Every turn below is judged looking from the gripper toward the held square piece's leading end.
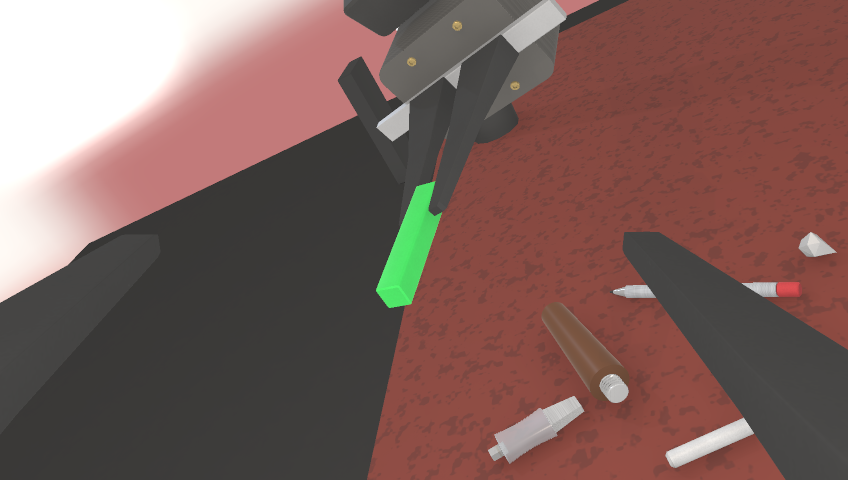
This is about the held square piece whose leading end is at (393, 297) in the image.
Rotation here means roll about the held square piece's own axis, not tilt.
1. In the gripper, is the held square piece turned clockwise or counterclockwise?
counterclockwise
